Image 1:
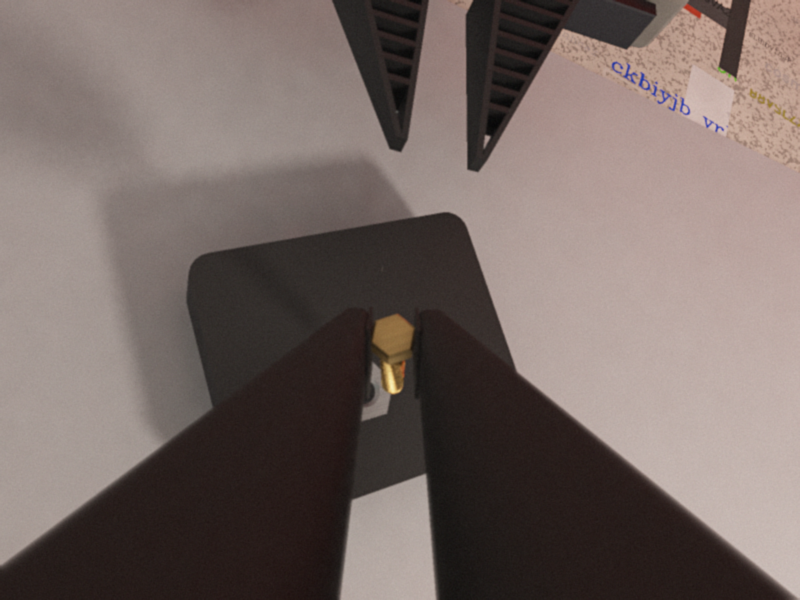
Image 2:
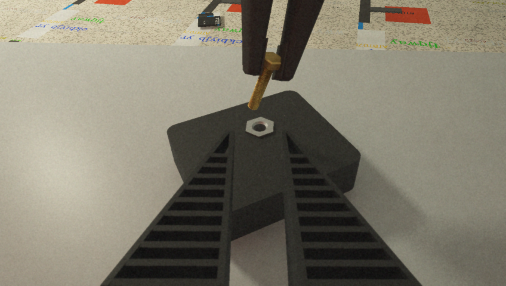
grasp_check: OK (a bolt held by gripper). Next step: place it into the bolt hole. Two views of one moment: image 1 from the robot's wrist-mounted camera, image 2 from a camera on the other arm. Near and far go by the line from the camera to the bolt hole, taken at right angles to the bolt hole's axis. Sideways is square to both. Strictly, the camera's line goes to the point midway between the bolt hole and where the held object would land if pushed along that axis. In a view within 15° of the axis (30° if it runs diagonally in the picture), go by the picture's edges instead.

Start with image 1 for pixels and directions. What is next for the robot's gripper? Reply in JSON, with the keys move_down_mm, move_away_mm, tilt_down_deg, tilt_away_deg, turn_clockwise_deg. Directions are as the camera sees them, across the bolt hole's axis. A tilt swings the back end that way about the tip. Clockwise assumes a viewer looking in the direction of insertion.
{"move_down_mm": -1.9, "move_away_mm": -3.0, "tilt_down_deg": 16, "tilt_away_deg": 12, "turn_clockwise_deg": 0}
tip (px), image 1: (392, 383)
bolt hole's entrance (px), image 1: (363, 390)
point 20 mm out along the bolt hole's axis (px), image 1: (385, 378)
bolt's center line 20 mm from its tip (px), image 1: (392, 357)
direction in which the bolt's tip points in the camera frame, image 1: [-0.02, 0.43, 0.90]
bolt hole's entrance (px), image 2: (259, 126)
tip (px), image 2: (252, 106)
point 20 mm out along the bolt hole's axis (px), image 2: (258, 98)
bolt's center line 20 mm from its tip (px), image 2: (264, 78)
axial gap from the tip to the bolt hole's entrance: 14.6 mm
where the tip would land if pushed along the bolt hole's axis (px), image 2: (253, 126)
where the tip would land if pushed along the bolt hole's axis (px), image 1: (375, 391)
